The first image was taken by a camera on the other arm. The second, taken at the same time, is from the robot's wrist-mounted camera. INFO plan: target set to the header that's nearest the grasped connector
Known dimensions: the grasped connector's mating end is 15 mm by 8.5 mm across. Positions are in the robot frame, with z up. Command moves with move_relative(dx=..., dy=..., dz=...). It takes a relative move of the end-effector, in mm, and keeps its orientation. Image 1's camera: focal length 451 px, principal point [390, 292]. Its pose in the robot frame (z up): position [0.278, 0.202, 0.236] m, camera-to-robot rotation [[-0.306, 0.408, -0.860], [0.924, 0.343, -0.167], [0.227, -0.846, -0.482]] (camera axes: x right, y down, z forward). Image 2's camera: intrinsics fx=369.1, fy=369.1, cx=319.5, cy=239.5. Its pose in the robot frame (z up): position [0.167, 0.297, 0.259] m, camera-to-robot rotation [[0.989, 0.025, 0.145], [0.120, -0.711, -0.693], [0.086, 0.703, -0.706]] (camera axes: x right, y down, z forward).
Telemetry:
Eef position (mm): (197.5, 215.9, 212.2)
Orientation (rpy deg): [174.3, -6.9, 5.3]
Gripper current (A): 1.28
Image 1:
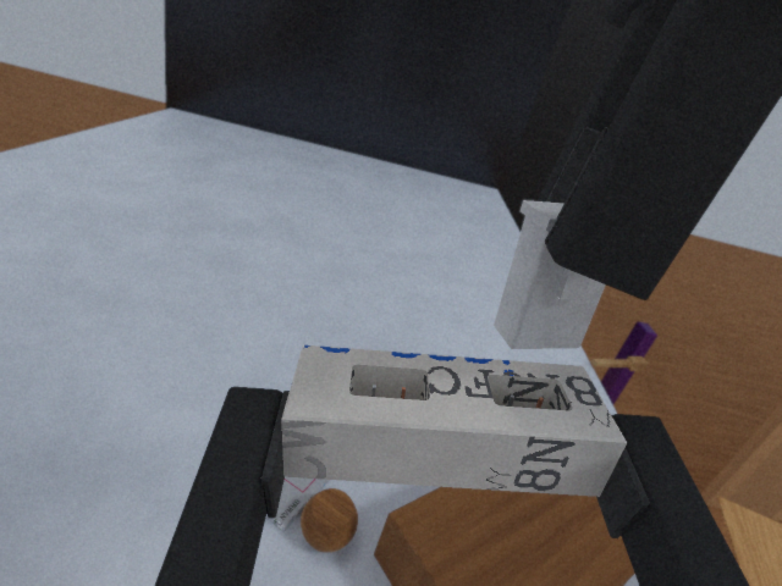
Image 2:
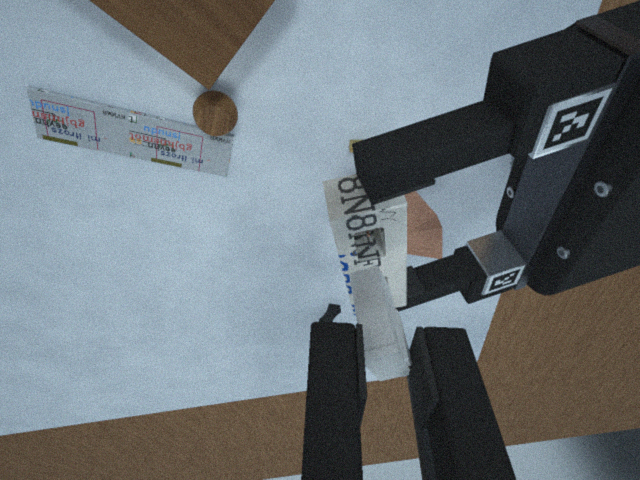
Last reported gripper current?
1.28 A
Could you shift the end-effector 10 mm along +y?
move_relative(dx=0.0, dy=10.0, dz=0.0)
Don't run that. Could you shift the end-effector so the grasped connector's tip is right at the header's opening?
move_relative(dx=1.5, dy=3.2, dz=-11.7)
